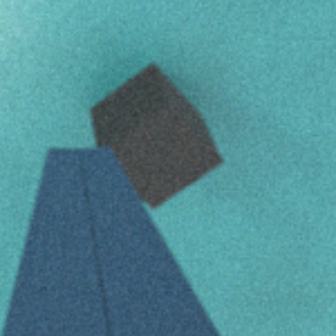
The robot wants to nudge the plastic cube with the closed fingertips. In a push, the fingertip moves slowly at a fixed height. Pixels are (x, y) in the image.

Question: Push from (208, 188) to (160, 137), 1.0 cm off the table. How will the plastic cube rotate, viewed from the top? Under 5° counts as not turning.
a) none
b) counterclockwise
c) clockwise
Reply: a
